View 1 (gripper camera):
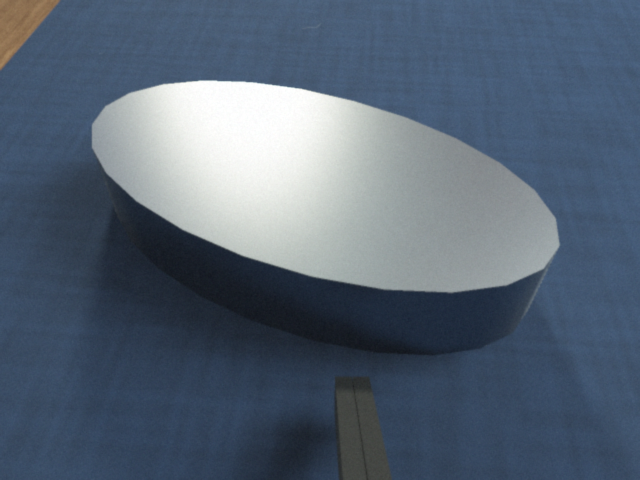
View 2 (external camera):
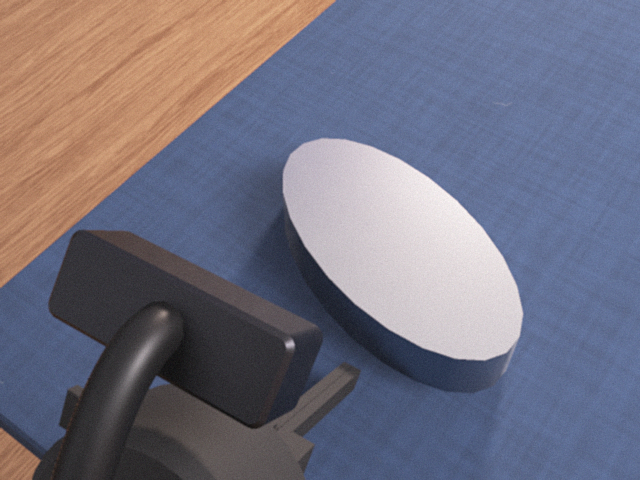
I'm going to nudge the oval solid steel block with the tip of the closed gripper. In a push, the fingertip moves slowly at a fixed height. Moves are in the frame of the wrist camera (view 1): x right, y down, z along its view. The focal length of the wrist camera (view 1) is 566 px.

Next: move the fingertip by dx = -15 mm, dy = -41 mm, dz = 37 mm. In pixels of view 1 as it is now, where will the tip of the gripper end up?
[302, 243]

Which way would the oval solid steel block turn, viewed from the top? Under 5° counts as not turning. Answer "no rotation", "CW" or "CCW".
no rotation

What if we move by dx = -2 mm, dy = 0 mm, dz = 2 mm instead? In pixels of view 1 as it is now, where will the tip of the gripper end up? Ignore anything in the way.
[343, 390]

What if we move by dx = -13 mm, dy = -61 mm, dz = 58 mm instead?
[309, 190]

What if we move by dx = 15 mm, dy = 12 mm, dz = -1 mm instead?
[406, 436]

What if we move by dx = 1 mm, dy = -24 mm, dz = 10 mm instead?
[351, 302]

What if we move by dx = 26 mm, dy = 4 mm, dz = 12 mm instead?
[436, 396]
